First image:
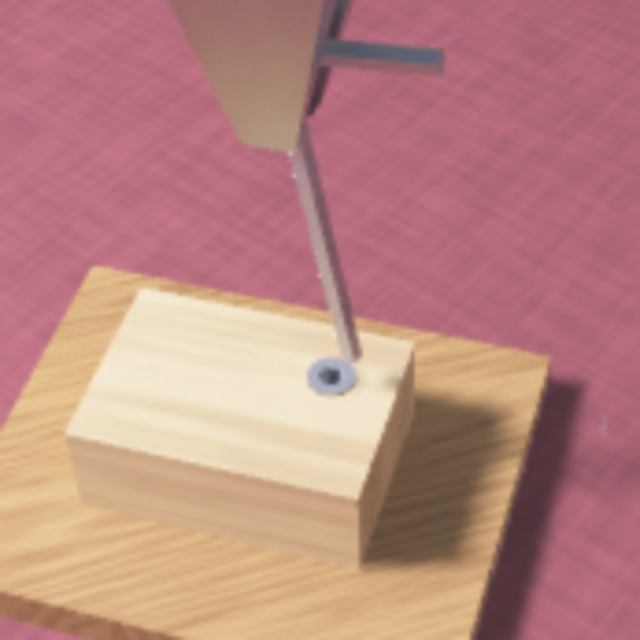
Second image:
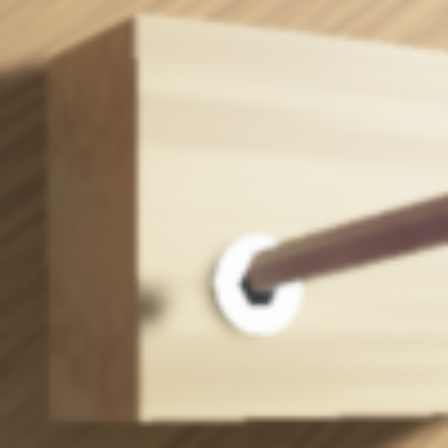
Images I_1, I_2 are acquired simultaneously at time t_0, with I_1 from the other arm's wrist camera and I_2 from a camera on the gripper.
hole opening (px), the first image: (331, 375)
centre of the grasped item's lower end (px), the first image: (352, 355)
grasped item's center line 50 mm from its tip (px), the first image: (309, 184)
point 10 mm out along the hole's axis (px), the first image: (330, 342)
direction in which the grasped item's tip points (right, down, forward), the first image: [0.11, 0.60, 0.79]
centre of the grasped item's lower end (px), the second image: (260, 271)
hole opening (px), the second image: (259, 284)
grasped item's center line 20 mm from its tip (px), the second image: (389, 235)
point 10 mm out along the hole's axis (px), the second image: (308, 277)
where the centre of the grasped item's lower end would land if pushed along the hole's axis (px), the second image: (220, 277)
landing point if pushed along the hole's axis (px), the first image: (352, 382)
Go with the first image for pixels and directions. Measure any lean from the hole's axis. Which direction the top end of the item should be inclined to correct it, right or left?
It should be inclined to the right.
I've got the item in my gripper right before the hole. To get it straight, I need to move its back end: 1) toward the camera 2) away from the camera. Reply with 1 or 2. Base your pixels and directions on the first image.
2
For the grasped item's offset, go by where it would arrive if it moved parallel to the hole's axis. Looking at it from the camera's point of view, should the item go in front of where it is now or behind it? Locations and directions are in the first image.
behind
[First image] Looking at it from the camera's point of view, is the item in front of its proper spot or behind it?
front
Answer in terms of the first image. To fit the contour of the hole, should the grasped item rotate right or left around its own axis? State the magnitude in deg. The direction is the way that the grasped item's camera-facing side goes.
Can't tell exactly from this view: somewhere between 6 degrees left and 22 degrees right. A closer look or another angle would help.
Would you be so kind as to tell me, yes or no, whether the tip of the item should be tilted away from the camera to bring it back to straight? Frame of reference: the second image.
Yes
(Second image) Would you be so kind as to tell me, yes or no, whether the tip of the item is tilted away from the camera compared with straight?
No
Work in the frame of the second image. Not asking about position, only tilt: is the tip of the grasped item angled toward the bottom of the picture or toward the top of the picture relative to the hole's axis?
down
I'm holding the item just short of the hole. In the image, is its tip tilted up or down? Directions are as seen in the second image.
Down
